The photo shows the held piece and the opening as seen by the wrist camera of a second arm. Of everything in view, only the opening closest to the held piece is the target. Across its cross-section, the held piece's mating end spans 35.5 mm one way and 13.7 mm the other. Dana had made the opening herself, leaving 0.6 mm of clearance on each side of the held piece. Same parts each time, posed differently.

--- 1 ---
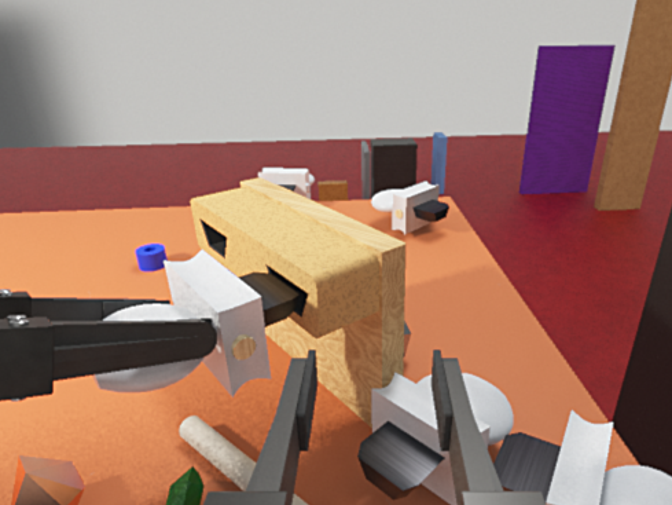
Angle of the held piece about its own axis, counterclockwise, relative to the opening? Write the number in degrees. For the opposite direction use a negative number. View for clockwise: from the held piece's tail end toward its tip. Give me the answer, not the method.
0
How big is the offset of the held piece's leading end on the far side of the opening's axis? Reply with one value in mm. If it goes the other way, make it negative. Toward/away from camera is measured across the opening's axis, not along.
-0.2
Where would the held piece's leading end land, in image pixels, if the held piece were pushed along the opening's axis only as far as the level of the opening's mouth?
(287, 292)
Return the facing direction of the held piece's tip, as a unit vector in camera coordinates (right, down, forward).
[0.77, -0.30, 0.57]
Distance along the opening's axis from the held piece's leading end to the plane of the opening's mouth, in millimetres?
1.2 mm

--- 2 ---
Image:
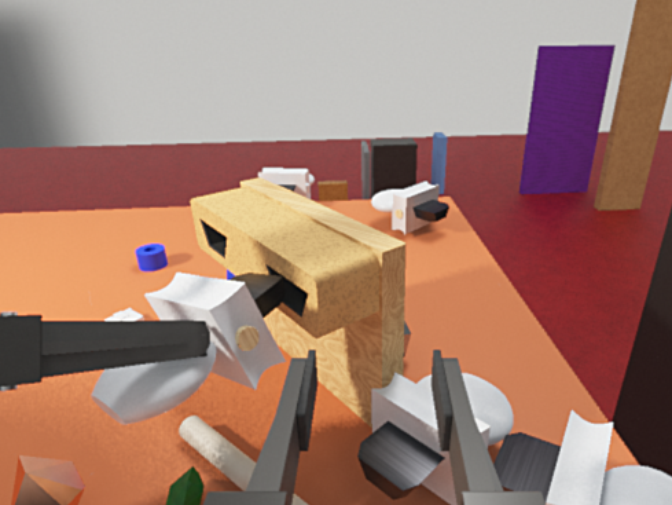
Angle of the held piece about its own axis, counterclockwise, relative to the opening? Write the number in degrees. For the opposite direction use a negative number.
13
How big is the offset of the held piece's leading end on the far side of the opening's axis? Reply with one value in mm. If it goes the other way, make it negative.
4.4
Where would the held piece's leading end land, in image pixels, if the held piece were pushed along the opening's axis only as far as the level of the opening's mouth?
(278, 280)
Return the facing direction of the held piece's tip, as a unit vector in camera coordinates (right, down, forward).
[0.60, -0.54, 0.59]
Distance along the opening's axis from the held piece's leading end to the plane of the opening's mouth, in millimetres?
4.8 mm

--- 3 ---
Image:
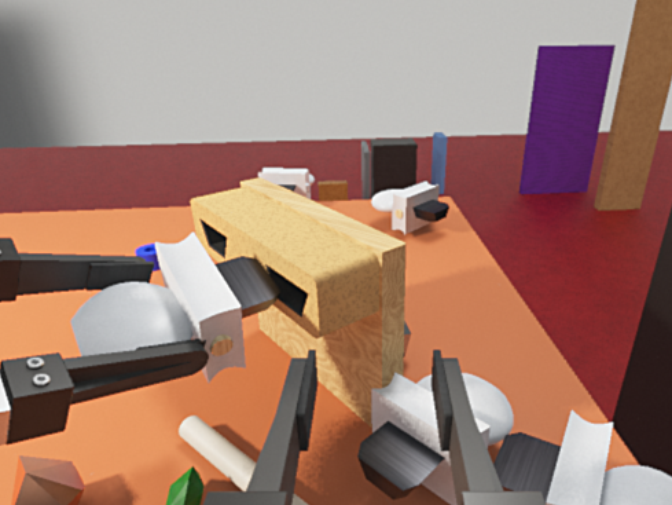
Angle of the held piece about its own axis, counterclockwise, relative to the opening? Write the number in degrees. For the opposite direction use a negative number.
-15
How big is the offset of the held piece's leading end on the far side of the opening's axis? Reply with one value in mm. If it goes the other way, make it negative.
14.1
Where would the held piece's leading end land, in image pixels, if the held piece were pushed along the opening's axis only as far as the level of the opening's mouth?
(270, 281)
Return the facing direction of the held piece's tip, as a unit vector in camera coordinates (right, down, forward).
[0.82, -0.30, 0.49]
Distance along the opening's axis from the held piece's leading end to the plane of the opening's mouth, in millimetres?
1.1 mm

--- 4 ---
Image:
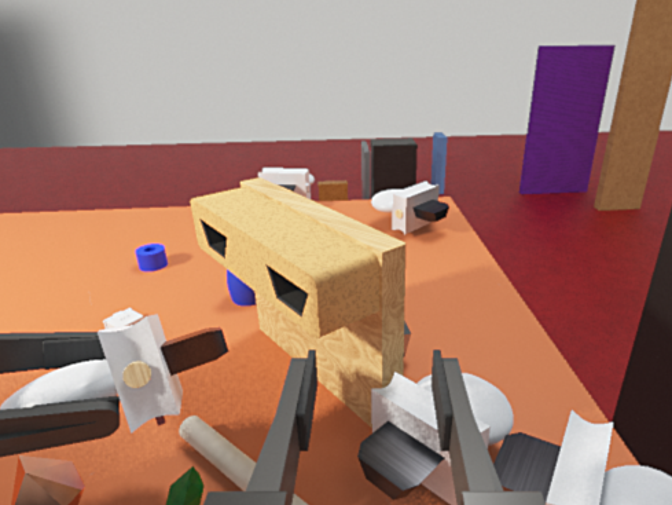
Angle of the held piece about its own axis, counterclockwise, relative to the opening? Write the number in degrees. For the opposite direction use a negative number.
30
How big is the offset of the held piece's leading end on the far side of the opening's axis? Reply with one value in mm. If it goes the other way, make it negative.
12.4
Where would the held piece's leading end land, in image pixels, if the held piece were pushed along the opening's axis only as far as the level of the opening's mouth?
(284, 315)
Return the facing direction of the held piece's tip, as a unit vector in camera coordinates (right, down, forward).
[0.89, -0.29, 0.34]
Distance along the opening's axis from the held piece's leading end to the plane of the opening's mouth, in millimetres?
32.6 mm

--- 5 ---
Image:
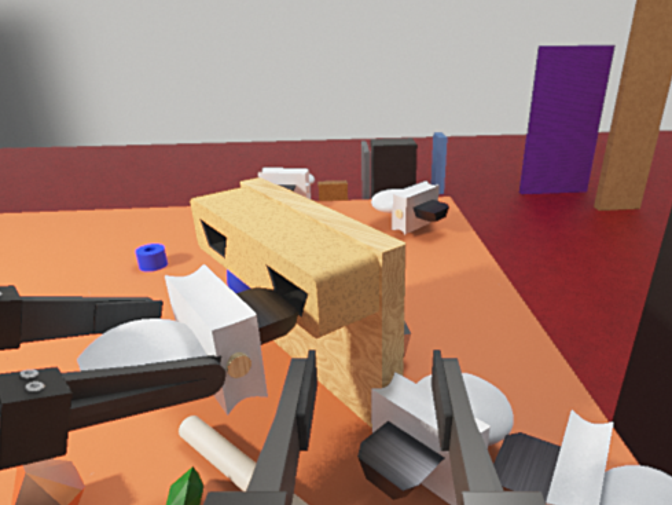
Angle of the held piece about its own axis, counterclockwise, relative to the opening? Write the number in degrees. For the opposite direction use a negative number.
1
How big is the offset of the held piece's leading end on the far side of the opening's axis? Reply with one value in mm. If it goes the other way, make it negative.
-1.6
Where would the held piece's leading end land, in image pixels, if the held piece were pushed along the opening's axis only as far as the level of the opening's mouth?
(293, 306)
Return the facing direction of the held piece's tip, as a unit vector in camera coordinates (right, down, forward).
[0.80, -0.28, 0.53]
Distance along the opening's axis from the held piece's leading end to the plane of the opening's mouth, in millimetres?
4.3 mm
